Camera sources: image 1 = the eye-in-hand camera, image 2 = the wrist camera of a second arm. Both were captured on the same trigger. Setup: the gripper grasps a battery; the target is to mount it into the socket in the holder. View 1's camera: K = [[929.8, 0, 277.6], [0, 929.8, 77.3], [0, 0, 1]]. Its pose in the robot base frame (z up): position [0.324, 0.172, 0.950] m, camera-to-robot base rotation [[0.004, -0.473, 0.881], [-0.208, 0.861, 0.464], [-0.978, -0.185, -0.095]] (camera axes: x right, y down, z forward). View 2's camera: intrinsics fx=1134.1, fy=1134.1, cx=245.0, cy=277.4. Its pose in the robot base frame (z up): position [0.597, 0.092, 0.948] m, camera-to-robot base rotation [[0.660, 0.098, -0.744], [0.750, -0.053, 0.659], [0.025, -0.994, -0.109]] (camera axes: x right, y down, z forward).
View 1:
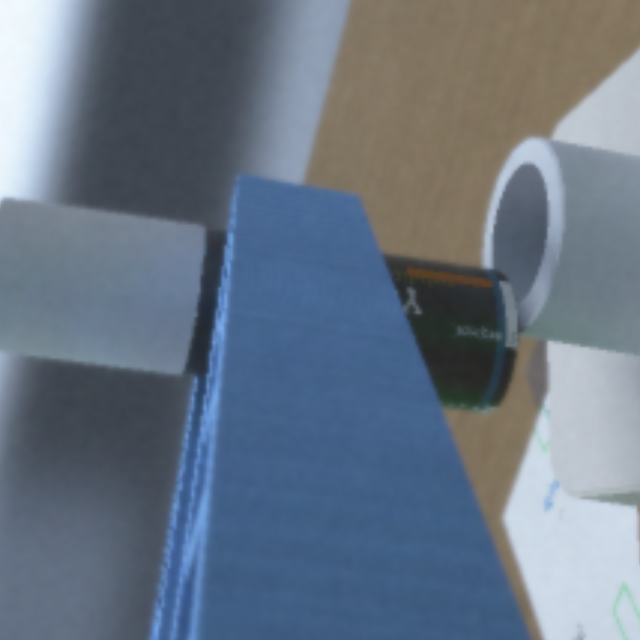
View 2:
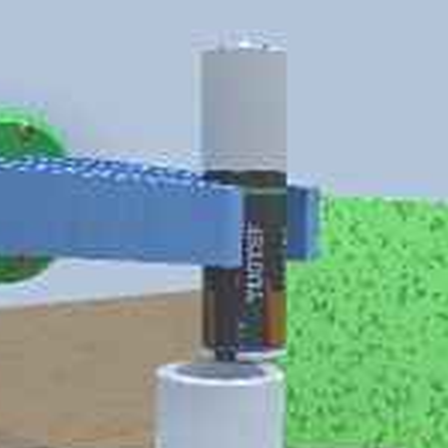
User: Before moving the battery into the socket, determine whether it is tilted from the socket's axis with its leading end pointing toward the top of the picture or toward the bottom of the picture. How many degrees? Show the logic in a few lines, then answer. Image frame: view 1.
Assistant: Leading end at (491, 340)
50 mm back along its center line: (109, 287)
If it were straight, that would be at (112, 277)
The difference has a component of 9.7 px toward the bottom of the picture
At about 8.23 px/mm, that's 9.7 / 8.23 = 1.2 mm
Its rear end leans asin(1.2 / 50) = 1° that way, so its leading end points toward the top of the picture
Final answer: 1° up
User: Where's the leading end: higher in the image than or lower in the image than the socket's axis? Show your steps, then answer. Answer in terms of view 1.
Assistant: Leading end at (491, 340), socket at (517, 233)
Gap along the axis ≈ 1.0 mm
Pushed straight in, it lands at (498, 341)
Its miss has a component of 109.8 px toward the bottom of the picture
Scale that way ≈ 7.74 px/mm
Offset = 109.8 / 7.74 = 14.2 mm
Final answer: lower
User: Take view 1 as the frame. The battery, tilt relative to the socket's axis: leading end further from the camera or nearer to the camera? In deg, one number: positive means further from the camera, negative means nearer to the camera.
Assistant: +2
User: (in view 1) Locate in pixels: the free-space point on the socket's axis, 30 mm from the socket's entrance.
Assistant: (295, 193)
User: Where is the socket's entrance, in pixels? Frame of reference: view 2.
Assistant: (220, 370)
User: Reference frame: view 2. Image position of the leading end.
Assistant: (243, 355)
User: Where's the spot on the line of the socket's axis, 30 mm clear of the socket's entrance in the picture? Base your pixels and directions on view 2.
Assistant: (224, 224)
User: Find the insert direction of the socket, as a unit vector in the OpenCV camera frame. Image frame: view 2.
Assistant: [-0.02, 0.99, 0.11]
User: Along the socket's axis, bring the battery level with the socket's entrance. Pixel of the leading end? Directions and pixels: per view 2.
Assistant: (243, 359)
